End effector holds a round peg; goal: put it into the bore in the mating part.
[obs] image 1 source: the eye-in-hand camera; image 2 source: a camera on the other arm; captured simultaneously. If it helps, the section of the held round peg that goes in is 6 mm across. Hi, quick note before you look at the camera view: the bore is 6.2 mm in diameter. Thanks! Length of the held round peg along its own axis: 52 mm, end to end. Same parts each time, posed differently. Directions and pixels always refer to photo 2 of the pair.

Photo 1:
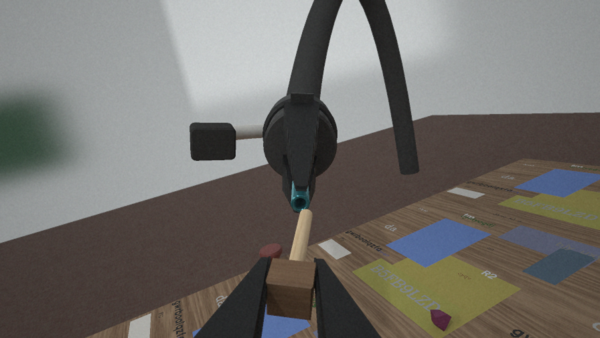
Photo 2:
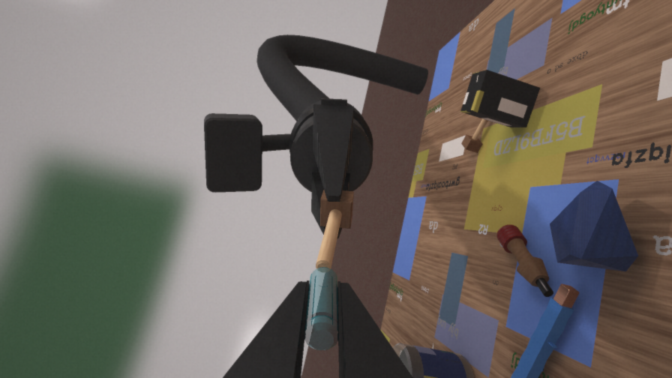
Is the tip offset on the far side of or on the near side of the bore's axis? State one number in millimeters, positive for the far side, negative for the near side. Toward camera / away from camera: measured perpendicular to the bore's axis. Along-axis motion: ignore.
2.8

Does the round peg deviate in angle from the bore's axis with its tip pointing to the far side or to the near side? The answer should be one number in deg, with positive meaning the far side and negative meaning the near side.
7

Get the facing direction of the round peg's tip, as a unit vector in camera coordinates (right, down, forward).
[-0.12, 0.44, -0.89]

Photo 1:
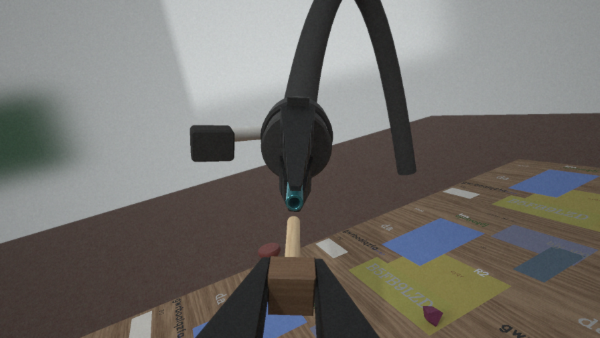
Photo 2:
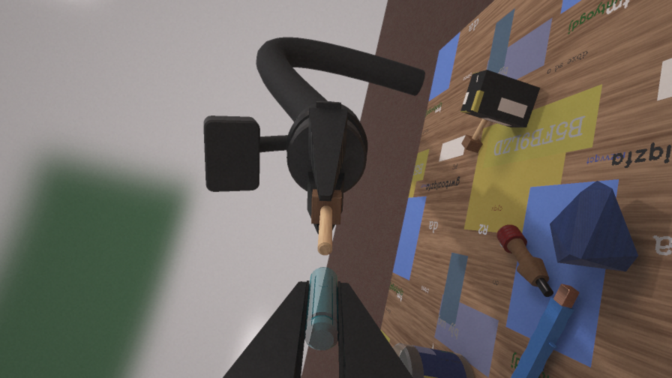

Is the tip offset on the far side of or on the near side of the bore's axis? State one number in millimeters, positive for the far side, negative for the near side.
0.0

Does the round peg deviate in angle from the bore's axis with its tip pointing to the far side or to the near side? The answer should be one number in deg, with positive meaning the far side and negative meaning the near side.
0

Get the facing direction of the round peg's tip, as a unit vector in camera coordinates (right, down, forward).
[0.01, 0.33, -0.95]

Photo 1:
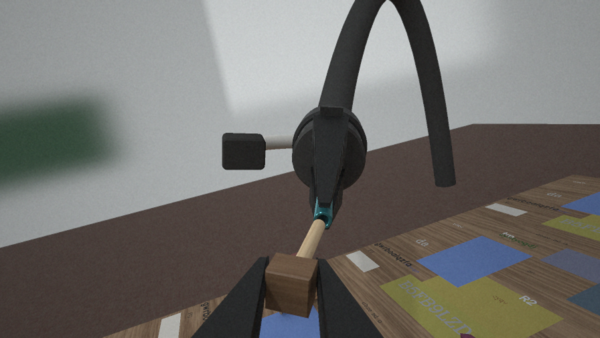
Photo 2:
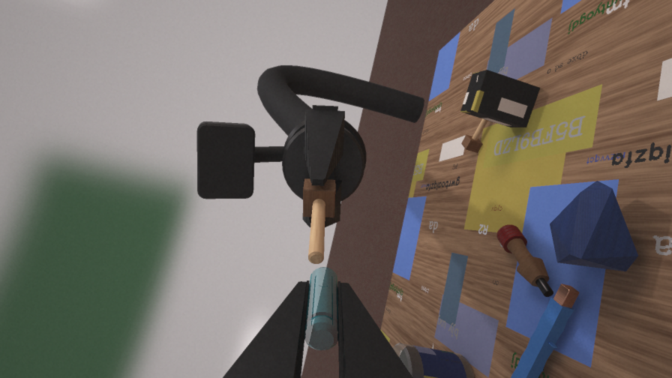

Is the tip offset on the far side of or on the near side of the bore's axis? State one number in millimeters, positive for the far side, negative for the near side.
-1.3

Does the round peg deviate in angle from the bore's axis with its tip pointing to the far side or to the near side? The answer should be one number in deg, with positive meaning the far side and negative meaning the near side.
9

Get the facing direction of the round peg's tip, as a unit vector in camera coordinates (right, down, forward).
[0.01, 0.47, -0.88]

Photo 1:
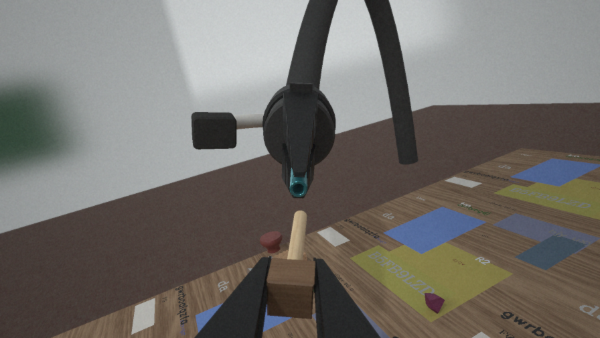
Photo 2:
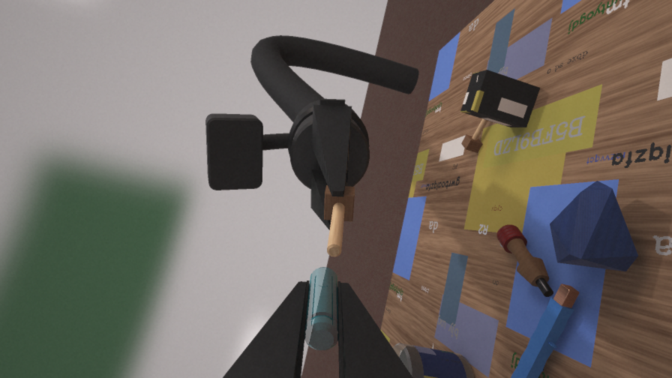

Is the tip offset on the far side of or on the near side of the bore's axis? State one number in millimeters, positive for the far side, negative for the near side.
1.3

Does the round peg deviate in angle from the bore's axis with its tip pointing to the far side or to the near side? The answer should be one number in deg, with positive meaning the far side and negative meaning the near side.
4

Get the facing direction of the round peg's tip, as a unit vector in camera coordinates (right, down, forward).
[-0.06, 0.39, -0.92]

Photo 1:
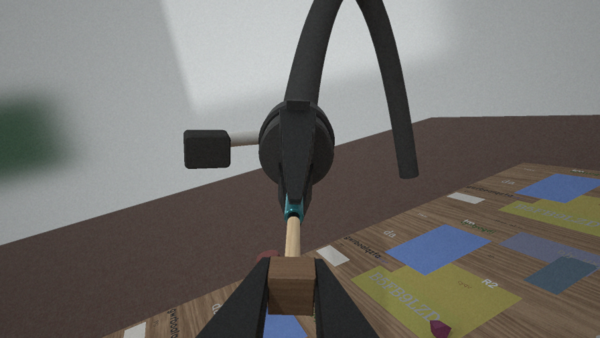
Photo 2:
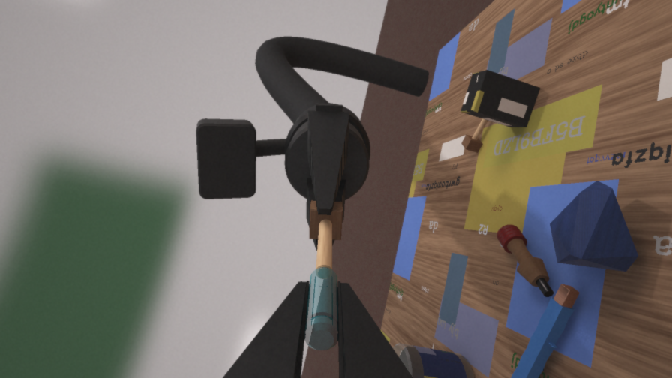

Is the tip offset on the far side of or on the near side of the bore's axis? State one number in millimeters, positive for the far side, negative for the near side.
0.0

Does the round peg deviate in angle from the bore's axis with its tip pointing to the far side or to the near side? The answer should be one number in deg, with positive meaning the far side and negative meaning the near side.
0

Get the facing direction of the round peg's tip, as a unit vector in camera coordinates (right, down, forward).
[0.01, 0.33, -0.95]
